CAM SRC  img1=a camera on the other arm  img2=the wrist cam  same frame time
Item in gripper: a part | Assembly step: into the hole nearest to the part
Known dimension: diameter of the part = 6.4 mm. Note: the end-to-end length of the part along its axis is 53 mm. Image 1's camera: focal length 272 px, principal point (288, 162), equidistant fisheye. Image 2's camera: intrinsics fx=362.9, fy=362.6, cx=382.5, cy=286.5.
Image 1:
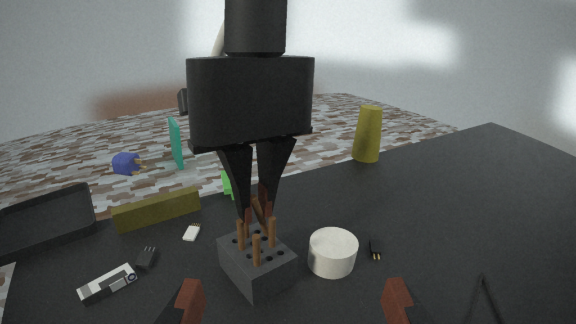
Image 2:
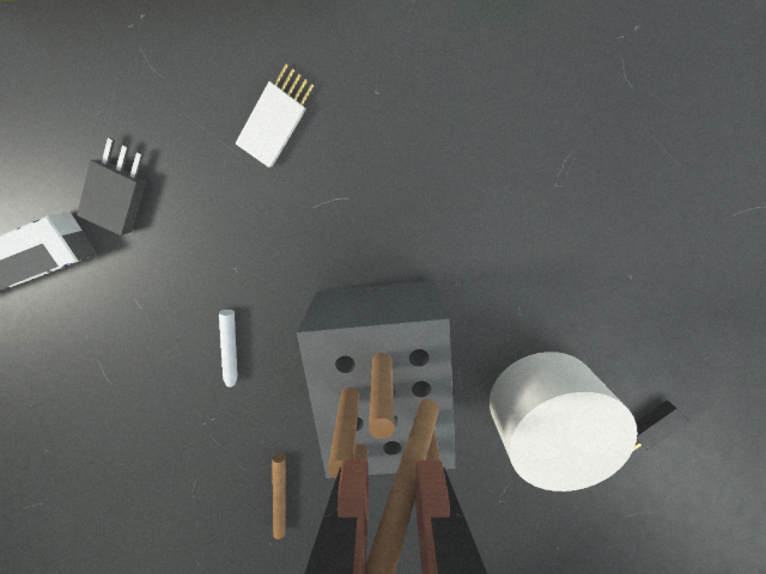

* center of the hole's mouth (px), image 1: (264, 238)
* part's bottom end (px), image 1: (267, 233)
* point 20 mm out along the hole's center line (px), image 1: (264, 221)
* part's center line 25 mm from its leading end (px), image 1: (260, 217)
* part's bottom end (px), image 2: (429, 406)
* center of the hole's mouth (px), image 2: (421, 389)
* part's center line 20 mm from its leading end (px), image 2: (413, 459)
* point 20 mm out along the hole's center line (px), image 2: (428, 431)
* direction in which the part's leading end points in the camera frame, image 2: [0.33, -0.46, 0.82]
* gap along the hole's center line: 6.7 mm
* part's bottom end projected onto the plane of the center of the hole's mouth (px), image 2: (427, 393)
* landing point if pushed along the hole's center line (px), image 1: (267, 238)
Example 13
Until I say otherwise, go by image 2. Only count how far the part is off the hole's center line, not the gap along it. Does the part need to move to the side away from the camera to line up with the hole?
No
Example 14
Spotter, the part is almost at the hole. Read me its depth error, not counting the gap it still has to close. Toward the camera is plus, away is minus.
-2.2 mm
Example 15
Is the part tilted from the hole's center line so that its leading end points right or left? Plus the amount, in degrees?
right, 20.5°
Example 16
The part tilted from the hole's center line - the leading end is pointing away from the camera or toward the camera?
toward
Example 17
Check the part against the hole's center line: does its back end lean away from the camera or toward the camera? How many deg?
away, 5.5°
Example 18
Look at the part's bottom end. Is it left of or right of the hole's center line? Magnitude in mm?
right, 1.6 mm
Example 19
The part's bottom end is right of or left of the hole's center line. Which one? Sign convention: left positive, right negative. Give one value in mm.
-1.6
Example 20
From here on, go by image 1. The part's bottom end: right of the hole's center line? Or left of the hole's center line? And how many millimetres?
right, 2.6 mm
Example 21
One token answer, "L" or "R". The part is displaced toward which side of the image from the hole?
R
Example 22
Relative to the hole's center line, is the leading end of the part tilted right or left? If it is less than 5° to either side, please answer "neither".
right
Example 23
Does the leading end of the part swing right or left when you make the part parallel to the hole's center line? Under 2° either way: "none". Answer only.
left
